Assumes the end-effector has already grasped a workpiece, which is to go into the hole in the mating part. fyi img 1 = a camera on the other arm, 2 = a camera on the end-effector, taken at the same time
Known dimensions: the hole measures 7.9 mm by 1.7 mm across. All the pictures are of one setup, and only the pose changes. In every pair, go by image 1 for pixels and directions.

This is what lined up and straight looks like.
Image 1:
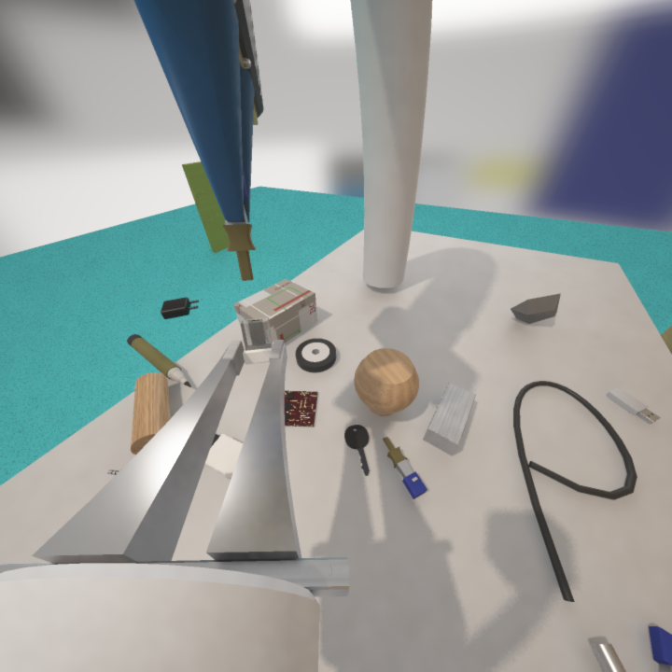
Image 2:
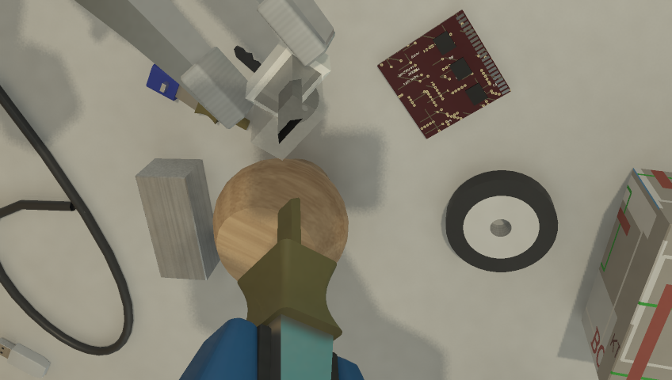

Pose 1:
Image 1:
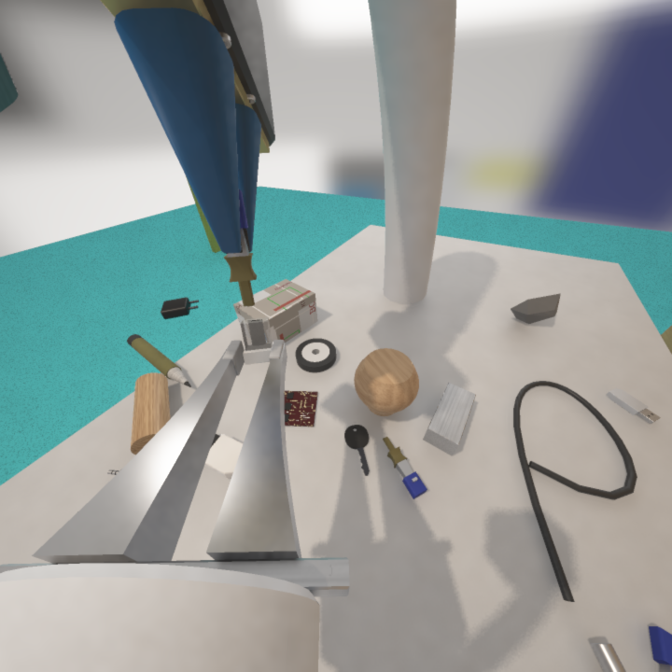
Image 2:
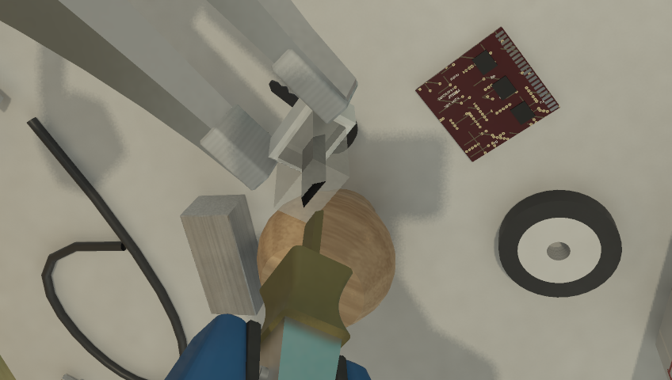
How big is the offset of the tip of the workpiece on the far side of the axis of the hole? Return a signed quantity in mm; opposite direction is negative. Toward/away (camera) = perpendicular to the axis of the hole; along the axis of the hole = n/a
-0.2
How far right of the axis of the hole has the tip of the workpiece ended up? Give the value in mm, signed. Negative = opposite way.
-1.5
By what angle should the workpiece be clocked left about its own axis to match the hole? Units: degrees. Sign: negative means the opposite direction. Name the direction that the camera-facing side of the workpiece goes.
3
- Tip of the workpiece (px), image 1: [249, 306]
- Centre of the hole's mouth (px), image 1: [254, 320]
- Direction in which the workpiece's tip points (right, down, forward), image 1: [0.04, 0.89, 0.45]

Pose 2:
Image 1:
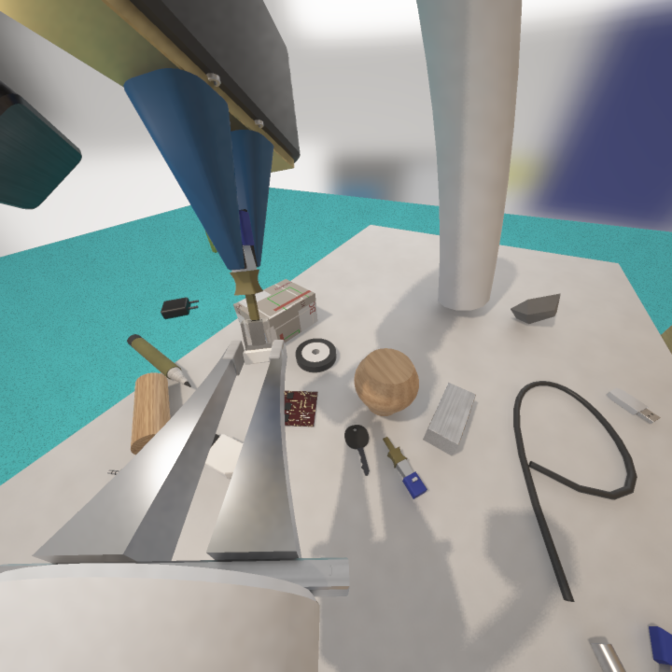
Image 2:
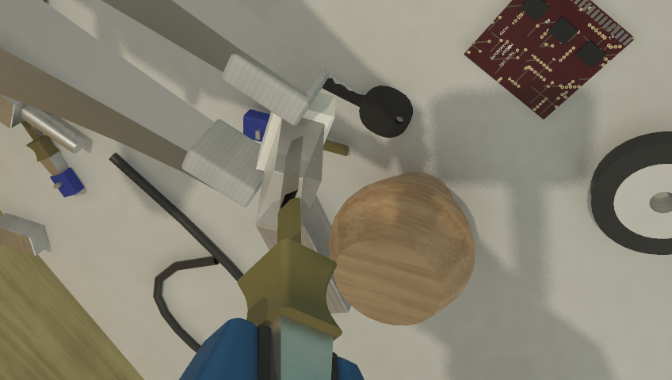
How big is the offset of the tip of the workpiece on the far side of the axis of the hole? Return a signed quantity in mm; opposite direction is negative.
0.0
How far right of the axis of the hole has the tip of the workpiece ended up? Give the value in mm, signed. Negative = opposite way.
0.0
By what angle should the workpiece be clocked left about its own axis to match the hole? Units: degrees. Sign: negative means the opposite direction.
-21
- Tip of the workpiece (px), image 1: [254, 319]
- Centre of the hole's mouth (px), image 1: [254, 320]
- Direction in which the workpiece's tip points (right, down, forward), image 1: [0.10, 0.95, 0.30]

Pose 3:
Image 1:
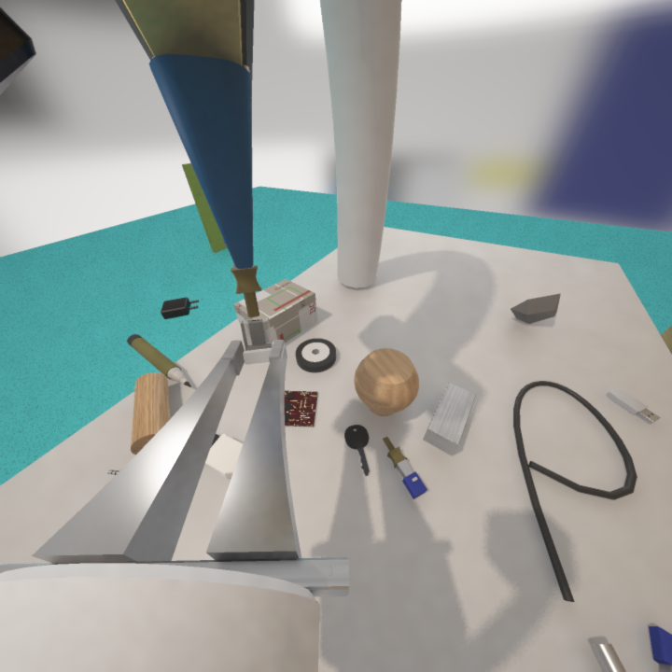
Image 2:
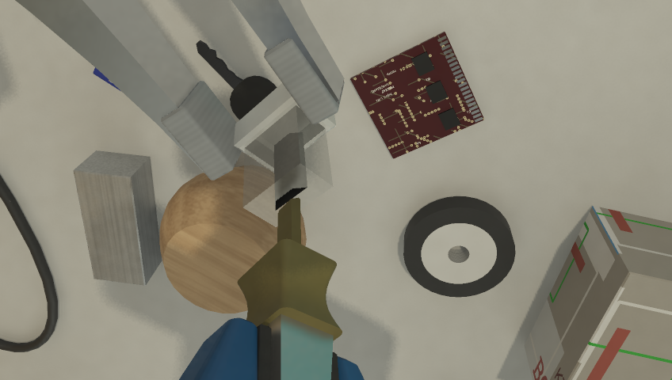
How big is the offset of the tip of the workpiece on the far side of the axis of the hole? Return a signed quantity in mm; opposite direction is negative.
-0.2
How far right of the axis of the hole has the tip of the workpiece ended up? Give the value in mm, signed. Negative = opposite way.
0.1
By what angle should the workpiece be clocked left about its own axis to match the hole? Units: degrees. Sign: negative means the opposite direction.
8
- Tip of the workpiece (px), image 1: [254, 316]
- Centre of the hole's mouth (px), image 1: [254, 320]
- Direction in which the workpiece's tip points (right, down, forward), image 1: [0.05, 0.91, 0.42]

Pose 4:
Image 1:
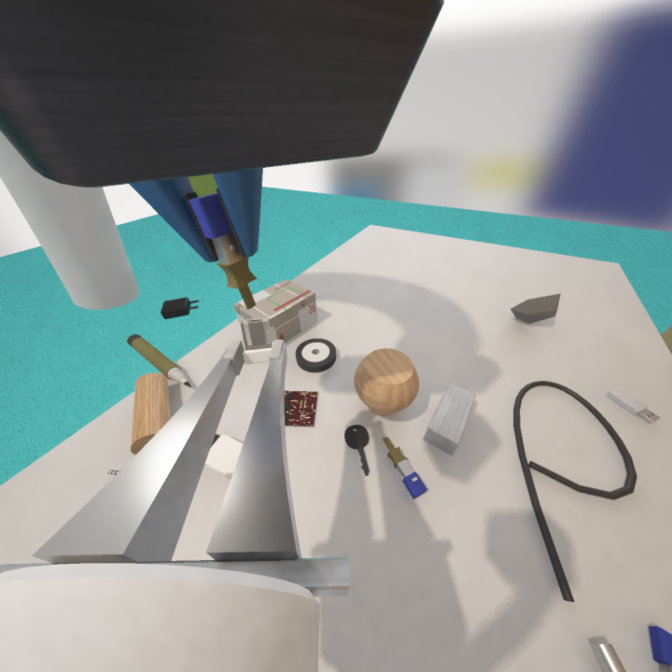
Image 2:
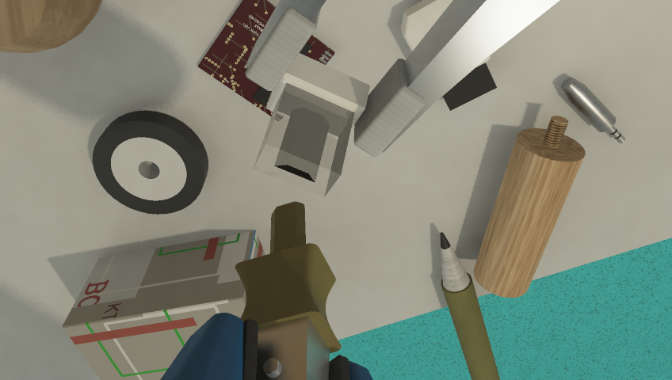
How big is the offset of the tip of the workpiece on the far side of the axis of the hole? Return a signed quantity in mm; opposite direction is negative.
0.1
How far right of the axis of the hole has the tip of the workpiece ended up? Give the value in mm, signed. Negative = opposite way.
0.0
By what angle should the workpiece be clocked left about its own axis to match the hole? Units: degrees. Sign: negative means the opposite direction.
43
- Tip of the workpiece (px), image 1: [252, 307]
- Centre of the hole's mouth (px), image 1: [254, 320]
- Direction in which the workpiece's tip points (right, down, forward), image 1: [0.16, 0.79, 0.59]

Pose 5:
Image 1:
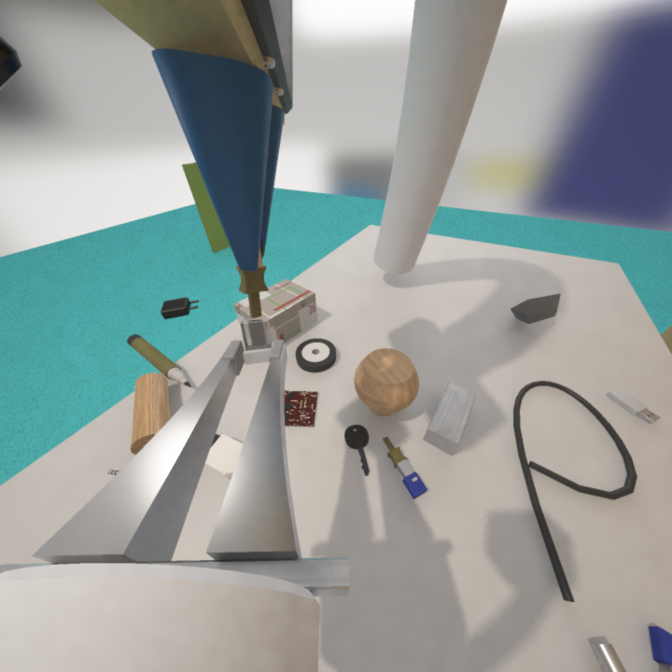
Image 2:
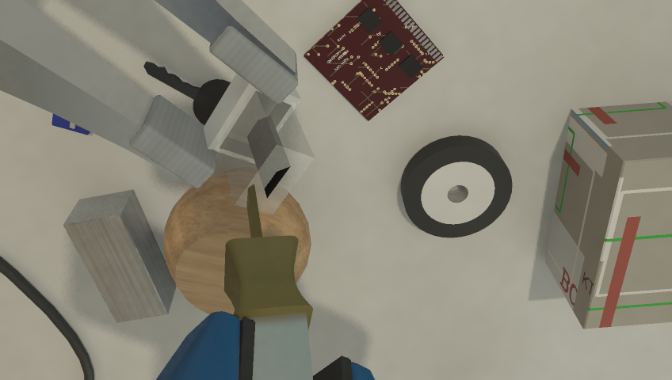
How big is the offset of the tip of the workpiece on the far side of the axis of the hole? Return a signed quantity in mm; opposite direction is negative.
-4.7
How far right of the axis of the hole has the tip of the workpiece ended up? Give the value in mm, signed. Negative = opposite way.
1.4
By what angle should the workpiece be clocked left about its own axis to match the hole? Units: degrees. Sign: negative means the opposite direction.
27
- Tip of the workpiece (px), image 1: [256, 317]
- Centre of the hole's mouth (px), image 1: [254, 320]
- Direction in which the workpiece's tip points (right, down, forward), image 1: [-0.03, 0.90, 0.43]
